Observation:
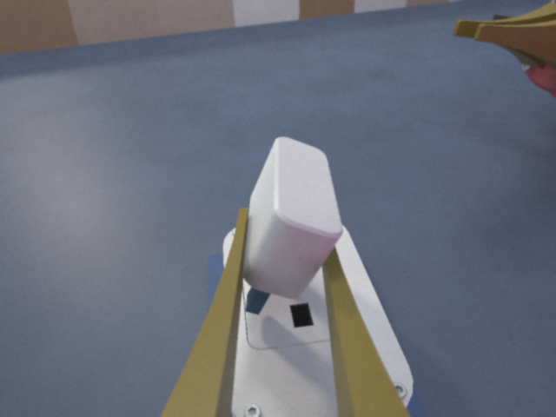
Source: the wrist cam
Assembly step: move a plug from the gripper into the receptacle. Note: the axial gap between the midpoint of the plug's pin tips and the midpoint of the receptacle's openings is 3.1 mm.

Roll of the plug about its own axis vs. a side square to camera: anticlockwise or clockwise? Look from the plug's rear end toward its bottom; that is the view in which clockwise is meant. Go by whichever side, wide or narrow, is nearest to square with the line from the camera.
Anticlockwise

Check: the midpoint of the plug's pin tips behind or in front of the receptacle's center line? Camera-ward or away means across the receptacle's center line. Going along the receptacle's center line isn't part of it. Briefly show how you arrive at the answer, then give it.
Bottom at (254, 277), receptacle at (294, 286)
Gap along the axis ≈ 3.1 mm
Pushed straight in, it lands at (254, 284)
Its miss has a component of 3.4 px away from the viewer
Scale that way ≈ 2.42 px/mm
Offset = 3.4 / 2.42 = 1.4 mm
So: Behind

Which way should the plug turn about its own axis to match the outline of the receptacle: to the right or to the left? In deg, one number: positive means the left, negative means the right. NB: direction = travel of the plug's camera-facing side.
-8

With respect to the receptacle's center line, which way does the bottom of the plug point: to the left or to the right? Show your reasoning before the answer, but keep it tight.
Bottom at (254, 277)
30 mm back along its center line: (291, 206)
If it were straight, that would be at (248, 201)
The difference has a component of 42.8 px to the right
At about 3.71 px/mm, that's 42.8 / 3.71 = 11.5 mm
Its rear end leans asin(11.5 / 30) = 23° that way, so its bottom points to the left
So: Left

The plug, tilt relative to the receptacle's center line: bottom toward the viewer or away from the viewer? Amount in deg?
1° toward

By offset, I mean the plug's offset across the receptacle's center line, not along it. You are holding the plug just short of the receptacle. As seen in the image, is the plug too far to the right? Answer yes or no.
No

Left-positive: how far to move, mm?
-12.8 mm
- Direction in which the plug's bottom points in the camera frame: [-0.37, 0.75, 0.55]
